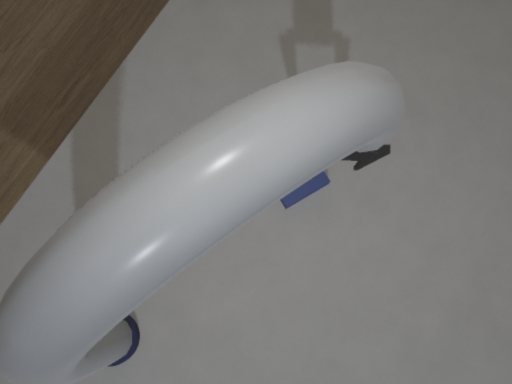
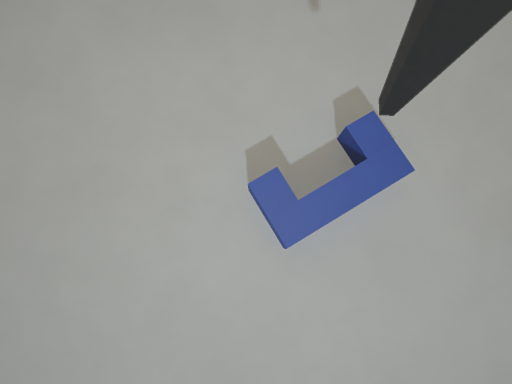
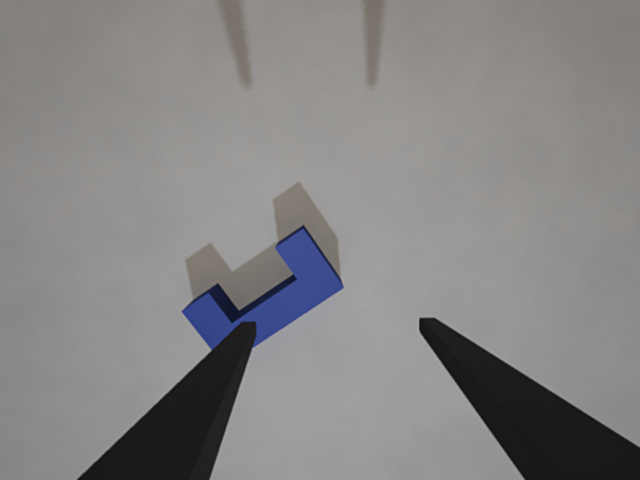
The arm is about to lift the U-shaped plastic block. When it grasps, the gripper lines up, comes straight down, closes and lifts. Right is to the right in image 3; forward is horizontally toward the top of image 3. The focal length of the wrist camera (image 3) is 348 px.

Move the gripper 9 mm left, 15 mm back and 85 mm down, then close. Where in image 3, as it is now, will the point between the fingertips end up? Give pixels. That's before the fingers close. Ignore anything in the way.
[313, 297]

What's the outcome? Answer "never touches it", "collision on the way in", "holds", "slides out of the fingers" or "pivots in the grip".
collision on the way in

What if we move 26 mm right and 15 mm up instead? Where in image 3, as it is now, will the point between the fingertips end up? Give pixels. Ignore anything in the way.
[406, 339]

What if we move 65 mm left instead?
[186, 327]

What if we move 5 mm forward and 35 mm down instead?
[332, 290]

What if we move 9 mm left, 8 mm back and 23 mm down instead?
[316, 323]

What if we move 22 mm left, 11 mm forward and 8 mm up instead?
[286, 308]

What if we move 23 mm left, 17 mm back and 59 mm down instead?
[291, 315]

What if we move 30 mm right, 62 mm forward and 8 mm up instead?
[419, 179]

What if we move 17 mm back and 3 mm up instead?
[338, 365]
